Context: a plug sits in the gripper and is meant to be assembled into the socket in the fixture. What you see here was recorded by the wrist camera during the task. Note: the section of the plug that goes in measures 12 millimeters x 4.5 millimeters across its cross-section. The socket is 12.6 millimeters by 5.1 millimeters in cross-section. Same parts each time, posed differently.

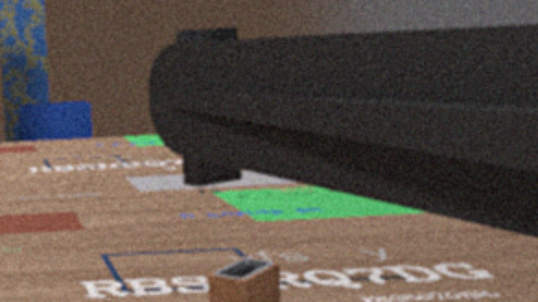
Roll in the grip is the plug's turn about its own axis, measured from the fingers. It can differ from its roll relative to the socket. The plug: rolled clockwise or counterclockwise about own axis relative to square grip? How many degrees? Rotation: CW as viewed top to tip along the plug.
11 degrees counterclockwise
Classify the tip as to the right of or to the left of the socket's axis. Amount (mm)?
5.2 mm left
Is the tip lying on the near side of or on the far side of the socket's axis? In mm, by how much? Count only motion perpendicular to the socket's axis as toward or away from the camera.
2.9 mm to the far side
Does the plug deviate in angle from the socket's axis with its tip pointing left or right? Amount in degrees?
0 degrees
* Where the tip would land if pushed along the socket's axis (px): [216, 263]

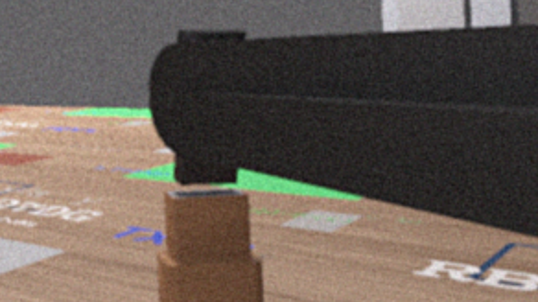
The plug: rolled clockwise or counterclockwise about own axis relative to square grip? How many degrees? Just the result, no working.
12 degrees clockwise
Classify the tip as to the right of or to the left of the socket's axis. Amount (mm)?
0.0 mm
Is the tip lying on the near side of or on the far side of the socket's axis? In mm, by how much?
0.1 mm to the far side
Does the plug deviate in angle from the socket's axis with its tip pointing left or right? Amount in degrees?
5 degrees left
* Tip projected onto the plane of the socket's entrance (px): [205, 193]
